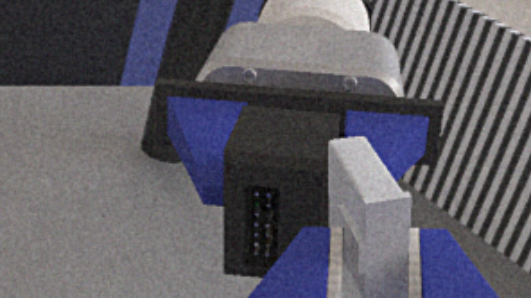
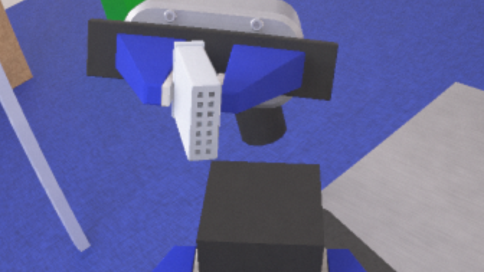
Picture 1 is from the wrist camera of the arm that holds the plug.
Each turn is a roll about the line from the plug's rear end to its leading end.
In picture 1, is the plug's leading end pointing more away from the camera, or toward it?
Away
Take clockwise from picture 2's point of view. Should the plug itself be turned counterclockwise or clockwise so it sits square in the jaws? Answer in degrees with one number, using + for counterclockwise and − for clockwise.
0
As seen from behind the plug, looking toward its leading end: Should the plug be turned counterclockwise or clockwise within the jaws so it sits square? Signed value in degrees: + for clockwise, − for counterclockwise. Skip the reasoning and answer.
0
